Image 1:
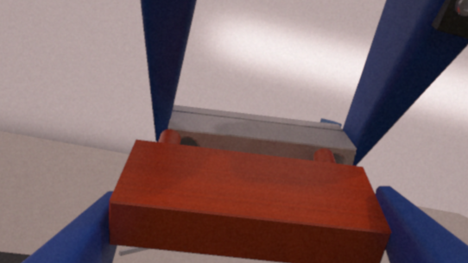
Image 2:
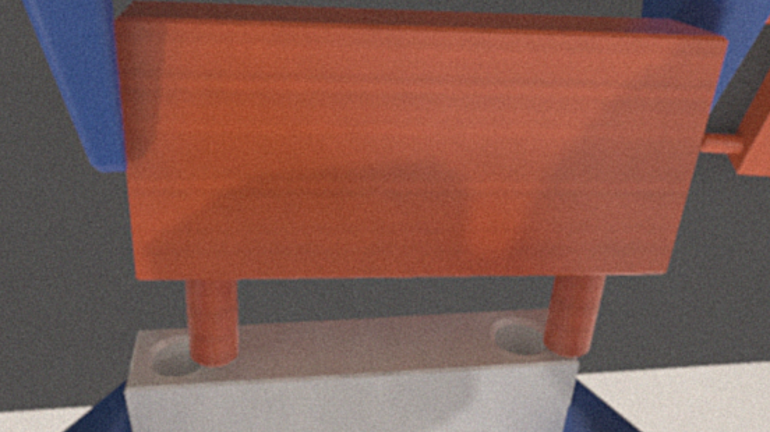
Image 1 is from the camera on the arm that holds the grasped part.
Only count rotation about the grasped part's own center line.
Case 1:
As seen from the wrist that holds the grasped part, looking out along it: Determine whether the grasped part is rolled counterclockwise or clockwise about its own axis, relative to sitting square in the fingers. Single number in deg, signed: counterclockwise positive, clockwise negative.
-9

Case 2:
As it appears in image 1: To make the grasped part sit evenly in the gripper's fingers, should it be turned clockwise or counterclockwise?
Counterclockwise

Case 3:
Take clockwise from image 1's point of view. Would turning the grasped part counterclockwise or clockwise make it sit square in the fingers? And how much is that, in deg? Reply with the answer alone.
Counterclockwise, 9°
